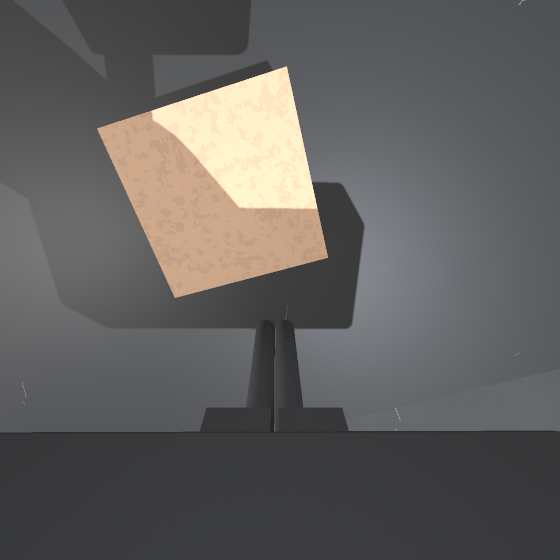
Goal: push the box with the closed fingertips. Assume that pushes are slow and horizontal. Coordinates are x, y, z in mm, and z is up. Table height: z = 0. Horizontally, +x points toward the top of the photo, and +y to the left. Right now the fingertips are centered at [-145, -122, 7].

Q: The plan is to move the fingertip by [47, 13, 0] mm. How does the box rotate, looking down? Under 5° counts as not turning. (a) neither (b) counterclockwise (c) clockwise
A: a

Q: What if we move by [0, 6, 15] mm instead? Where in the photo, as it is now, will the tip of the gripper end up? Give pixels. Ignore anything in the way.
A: [262, 345]
